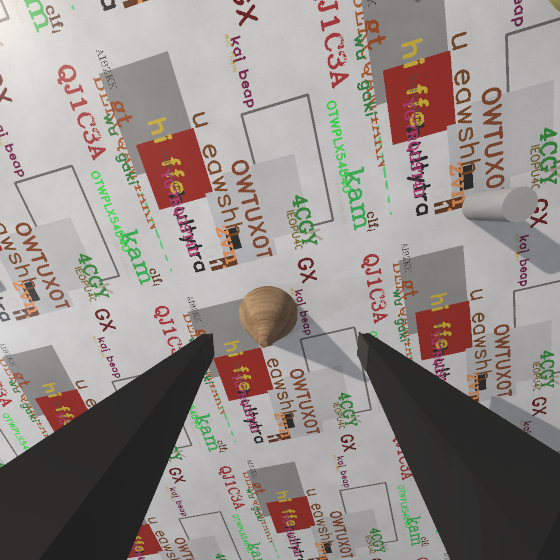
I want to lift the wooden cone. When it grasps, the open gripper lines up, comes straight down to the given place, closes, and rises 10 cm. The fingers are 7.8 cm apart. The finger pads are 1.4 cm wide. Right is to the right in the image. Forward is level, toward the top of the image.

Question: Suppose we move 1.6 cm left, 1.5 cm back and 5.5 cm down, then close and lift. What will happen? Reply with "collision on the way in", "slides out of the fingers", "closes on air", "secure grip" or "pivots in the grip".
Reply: secure grip
